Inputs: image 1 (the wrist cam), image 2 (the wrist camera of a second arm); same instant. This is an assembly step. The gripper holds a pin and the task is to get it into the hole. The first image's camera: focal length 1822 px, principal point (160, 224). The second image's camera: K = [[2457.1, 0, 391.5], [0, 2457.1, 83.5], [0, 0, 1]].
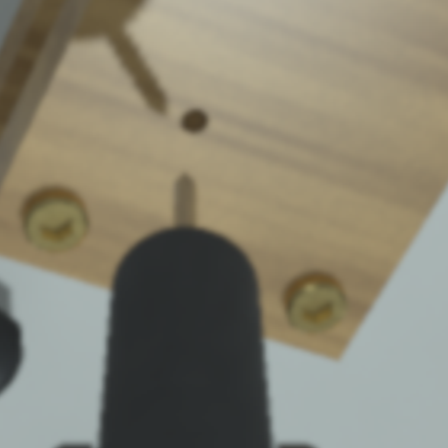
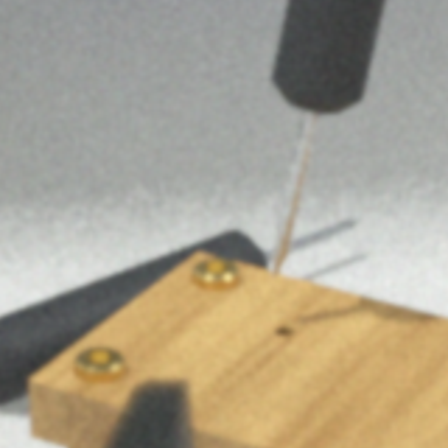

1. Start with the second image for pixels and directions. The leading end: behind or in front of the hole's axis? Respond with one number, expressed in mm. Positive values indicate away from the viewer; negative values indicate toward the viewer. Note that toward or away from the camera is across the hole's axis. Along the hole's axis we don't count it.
1.6

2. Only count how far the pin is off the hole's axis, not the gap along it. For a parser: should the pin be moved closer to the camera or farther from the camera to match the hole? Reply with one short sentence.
It should be moved closer to the camera.

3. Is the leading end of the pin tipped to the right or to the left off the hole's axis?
Left

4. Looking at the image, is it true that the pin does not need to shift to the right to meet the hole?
No

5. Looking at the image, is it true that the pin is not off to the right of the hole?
Yes

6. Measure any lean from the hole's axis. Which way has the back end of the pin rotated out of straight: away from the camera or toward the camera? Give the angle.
Away from the camera, 7°

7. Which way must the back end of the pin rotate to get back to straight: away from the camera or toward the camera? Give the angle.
Toward the camera, 7°
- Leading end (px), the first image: (185, 173)
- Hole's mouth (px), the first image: (194, 121)
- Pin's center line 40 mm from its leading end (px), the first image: (185, 416)
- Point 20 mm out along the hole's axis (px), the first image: (228, 255)
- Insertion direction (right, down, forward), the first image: [-0.11, -0.55, 0.83]
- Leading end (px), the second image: (274, 278)
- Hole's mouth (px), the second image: (284, 331)
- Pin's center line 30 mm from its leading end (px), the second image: (331, 24)
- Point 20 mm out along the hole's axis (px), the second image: (289, 169)
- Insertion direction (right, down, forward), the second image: [-0.04, 0.93, 0.37]
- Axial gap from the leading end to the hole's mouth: 5.9 mm
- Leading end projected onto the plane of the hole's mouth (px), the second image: (273, 324)
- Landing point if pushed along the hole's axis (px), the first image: (176, 136)
